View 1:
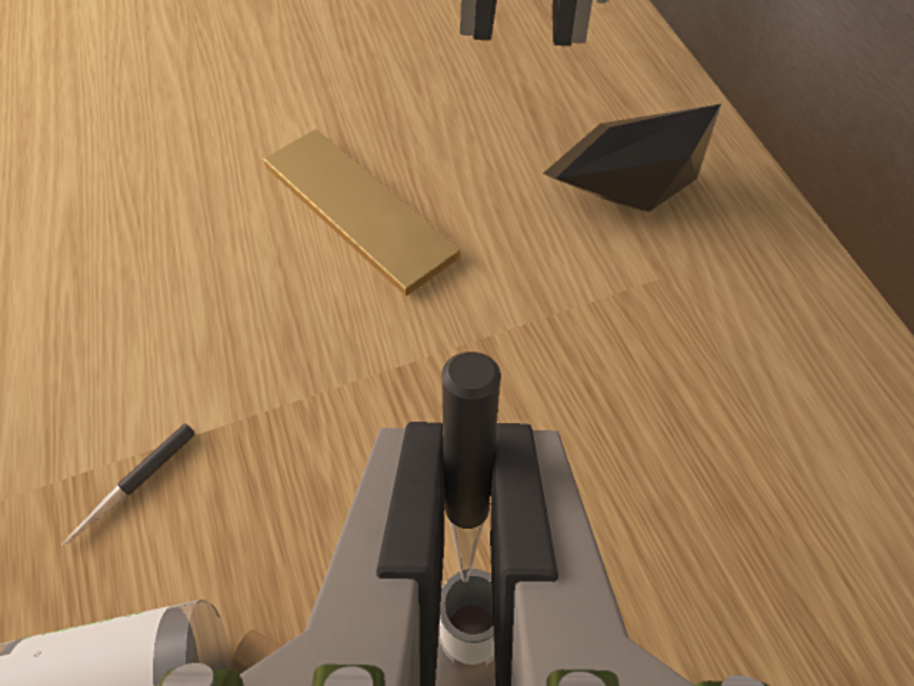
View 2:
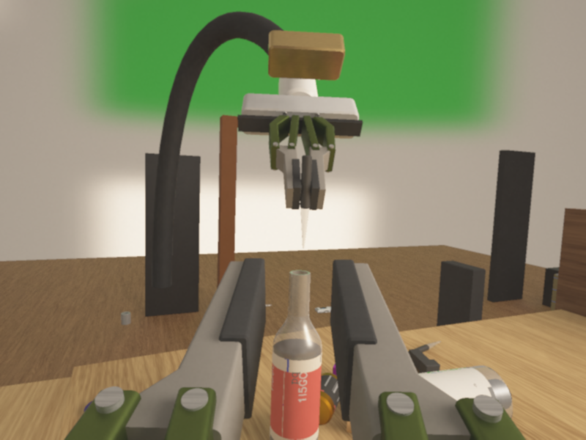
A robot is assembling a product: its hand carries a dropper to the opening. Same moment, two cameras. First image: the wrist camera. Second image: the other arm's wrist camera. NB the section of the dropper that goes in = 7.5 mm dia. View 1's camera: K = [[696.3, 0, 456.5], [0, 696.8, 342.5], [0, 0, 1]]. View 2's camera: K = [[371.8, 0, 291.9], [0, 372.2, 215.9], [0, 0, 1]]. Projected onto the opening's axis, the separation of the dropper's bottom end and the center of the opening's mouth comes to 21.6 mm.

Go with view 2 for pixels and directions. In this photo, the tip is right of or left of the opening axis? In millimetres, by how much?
right, 2.1 mm
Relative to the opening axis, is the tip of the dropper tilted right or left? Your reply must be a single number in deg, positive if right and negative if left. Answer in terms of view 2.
0
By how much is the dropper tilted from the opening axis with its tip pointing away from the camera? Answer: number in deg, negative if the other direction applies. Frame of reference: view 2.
7
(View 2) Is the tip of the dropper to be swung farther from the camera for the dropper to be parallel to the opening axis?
no
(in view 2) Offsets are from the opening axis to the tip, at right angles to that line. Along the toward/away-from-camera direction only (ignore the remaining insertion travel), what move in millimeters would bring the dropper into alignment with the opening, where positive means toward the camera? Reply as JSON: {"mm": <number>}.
{"mm": -0.8}
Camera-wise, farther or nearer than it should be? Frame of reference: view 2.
Nearer
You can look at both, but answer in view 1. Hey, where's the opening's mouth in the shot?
[473, 604]
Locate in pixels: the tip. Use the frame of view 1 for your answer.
[465, 578]
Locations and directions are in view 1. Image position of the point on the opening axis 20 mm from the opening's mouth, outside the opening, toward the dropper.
[474, 585]
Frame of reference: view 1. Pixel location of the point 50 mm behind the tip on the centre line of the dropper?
[468, 470]
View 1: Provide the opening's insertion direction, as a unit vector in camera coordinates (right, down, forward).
[0.01, 0.54, 0.84]
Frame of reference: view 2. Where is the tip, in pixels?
[303, 248]
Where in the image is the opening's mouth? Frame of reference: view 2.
[300, 272]
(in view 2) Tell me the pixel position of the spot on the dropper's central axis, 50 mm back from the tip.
[305, 190]
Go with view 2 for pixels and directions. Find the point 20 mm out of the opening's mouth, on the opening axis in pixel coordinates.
[300, 249]
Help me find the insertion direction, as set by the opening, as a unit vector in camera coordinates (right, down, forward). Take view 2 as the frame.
[-0.03, 1.00, 0.09]
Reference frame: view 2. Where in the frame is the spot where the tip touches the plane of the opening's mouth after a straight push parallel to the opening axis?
[302, 272]
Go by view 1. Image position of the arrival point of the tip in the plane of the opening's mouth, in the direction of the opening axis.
[465, 600]
